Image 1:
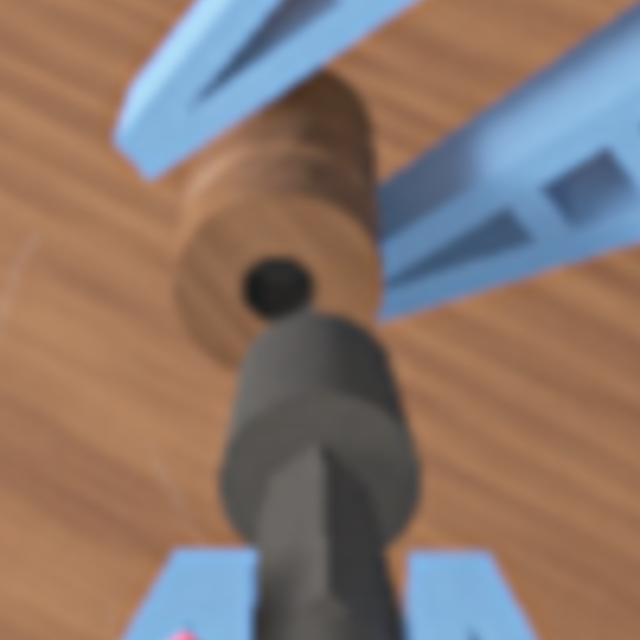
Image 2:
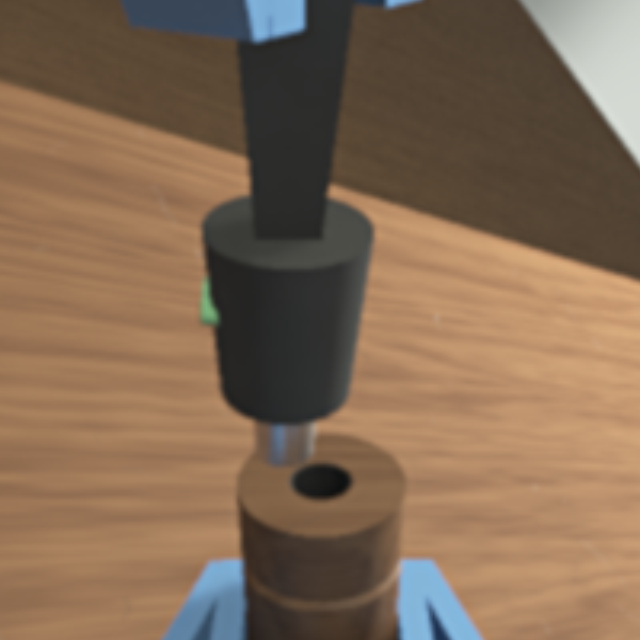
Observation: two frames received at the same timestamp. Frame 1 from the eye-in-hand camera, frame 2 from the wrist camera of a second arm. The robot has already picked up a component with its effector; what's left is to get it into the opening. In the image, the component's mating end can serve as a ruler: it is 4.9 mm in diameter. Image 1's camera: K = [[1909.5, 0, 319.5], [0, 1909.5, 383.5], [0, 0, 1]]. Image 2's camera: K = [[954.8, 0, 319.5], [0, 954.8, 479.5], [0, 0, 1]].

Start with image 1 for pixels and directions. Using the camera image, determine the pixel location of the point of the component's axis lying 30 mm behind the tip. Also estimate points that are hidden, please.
[324, 587]
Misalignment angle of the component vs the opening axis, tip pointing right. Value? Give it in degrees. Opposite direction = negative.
-1
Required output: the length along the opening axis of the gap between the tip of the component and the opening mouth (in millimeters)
3.8 mm
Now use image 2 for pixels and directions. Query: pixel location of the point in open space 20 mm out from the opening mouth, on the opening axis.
[321, 257]
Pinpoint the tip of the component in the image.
[283, 449]
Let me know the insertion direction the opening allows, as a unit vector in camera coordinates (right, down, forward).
[0.00, 0.80, 0.60]
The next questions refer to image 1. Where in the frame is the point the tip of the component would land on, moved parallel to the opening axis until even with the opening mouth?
[316, 314]
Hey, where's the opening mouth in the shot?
[278, 290]
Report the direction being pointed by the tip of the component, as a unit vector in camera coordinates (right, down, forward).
[-0.02, -0.45, 0.90]
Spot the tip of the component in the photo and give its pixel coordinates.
[315, 342]
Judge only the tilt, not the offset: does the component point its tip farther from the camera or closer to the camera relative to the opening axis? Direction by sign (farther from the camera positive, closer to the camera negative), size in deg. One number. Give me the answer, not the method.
4
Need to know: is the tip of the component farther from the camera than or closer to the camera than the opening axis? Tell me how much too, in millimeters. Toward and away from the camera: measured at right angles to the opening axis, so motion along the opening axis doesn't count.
farther, 1.8 mm
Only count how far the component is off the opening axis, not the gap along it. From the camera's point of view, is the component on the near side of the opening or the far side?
The far side.
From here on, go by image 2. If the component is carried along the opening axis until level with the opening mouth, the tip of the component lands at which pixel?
[284, 487]
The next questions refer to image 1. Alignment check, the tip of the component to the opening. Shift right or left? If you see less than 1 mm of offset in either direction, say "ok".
left
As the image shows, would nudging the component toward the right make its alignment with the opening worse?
Yes
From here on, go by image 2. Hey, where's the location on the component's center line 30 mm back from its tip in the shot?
[291, 60]
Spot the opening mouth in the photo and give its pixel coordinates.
[321, 481]
